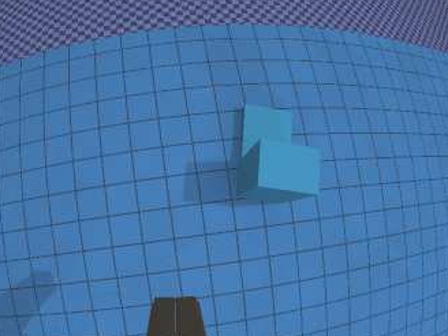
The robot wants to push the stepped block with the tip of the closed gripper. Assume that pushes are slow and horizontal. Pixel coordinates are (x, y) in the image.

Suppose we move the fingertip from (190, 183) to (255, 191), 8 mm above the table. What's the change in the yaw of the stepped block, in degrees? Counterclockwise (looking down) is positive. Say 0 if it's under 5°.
28
